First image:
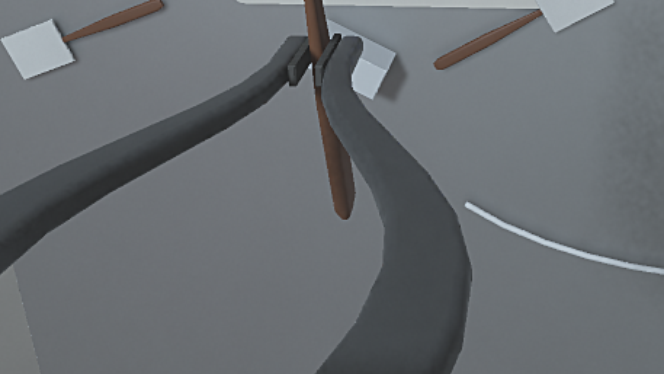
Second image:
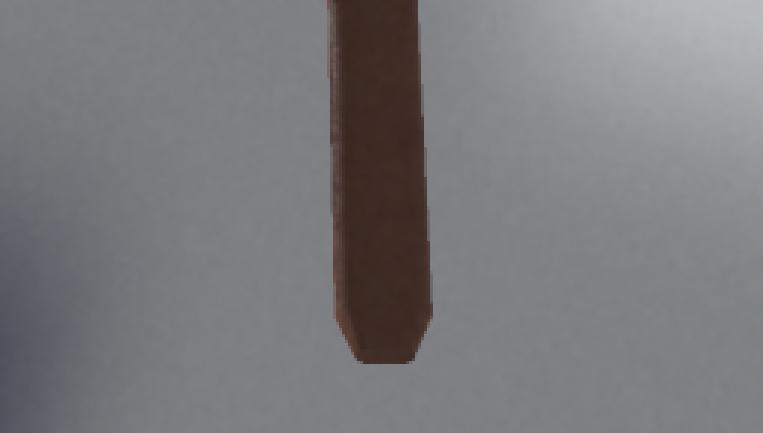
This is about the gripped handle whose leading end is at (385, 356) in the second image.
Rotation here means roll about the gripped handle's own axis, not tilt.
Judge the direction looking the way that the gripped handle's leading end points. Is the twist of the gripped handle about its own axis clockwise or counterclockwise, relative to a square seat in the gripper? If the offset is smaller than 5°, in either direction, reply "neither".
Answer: clockwise

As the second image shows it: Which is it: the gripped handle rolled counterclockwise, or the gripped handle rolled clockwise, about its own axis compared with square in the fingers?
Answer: counterclockwise

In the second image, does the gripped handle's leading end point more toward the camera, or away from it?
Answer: toward
